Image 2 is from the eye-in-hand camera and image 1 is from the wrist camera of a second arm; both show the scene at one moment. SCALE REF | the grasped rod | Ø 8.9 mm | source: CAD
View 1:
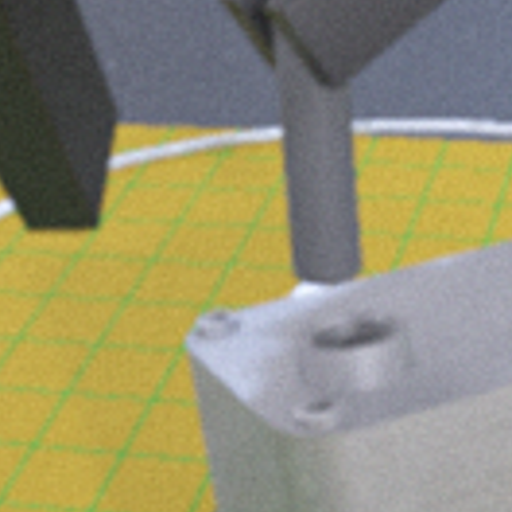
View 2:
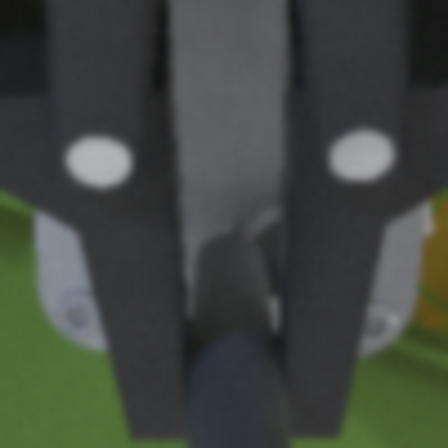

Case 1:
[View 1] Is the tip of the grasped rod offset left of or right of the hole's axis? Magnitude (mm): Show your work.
Tip at (328, 277), hole at (350, 330)
Gap along the axis ≈ 4.8 mm
Pushed straight in, it lands at (333, 313)
Its miss has a component of 14.7 px left
Scale that way ≈ 8.01 px/mm
Offset = 14.7 / 8.01 = 1.8 mm
So: 1.8 mm left
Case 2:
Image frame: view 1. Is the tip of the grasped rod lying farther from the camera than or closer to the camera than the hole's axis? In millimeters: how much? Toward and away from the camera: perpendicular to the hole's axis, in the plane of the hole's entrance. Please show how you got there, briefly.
View 1: tip at (328, 277), hole at (350, 330)
View 2: tip at (228, 267), hole at (287, 262)
Let g be the gap along the axis, d the offset away from view 1's camera, and s the offset to the right in view 1
s ≈ -1.8 mm
In view 1 it looks 6.9 mm out along the axis: 0.94 g + 0.34 d = 6.9
In view 2 it looks -7.2 mm across the axis (right is positive): -0.87 d + 0.5 s = -7.2
Solving: g = 4.7 mm, d = 7.2 mm
So: 7.2 mm farther
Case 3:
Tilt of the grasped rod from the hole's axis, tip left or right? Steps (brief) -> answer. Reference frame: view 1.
Tip at (328, 277)
20 mm back along its center line: (316, 120)
If it were straight, that would be at (306, 121)
The difference has a component of 9.3 px right
At about 8.17 px/mm, that's 9.3 / 8.17 = 1.1 mm
Its back end leans asin(1.1 / 20) = 3° that way, so its tip points left
So: left
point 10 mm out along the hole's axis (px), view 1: (339, 252)
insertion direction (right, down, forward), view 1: [0.09, 0.93, 0.36]
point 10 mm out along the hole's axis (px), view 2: (291, 289)
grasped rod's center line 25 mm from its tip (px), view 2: (232, 333)
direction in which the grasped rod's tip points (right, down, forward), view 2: [-0.01, -0.46, 0.89]
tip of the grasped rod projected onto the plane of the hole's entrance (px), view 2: (228, 255)
